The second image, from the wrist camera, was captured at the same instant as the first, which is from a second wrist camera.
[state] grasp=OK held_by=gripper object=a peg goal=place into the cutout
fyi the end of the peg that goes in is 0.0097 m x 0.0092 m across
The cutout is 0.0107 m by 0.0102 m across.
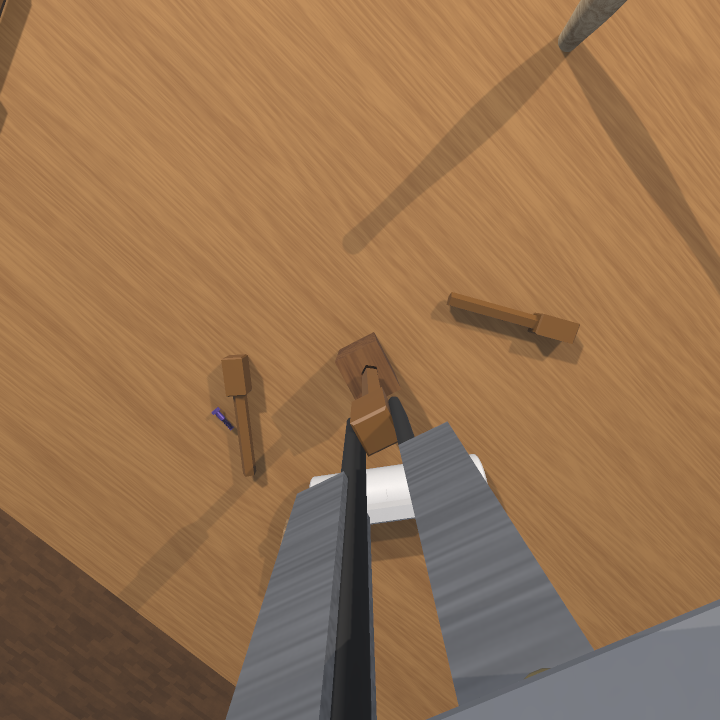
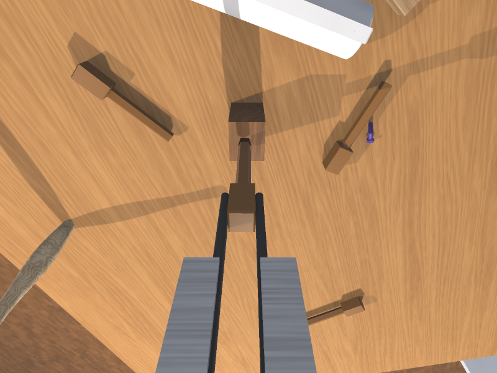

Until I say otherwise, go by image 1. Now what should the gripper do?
It's lined up and straight, so push it straight in.
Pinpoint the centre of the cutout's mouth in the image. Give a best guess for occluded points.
(369, 373)
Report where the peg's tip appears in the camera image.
(370, 375)
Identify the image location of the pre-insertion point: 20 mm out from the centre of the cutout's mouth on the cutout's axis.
(370, 381)
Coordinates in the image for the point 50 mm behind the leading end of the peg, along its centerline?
(373, 400)
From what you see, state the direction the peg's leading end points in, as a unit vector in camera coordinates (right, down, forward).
[0.00, -0.18, 0.98]
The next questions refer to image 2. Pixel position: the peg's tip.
(244, 146)
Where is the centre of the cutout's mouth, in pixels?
(244, 143)
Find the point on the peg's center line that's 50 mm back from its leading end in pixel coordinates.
(243, 181)
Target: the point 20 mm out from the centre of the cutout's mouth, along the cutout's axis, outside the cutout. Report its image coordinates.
(244, 155)
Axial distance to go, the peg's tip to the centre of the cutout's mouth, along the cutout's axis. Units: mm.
6 mm
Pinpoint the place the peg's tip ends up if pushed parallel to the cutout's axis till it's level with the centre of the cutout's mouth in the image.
(244, 143)
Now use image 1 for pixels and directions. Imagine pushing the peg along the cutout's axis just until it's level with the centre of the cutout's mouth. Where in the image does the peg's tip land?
(370, 373)
